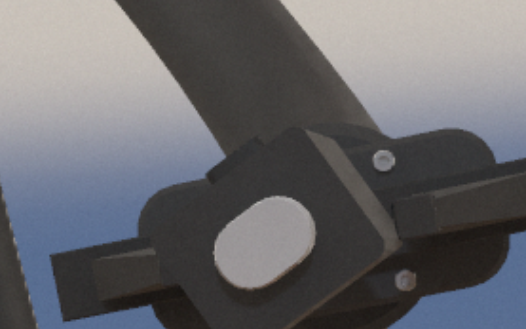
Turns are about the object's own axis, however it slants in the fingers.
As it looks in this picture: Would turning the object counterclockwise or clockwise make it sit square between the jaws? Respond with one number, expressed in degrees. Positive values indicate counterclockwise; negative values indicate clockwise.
-25
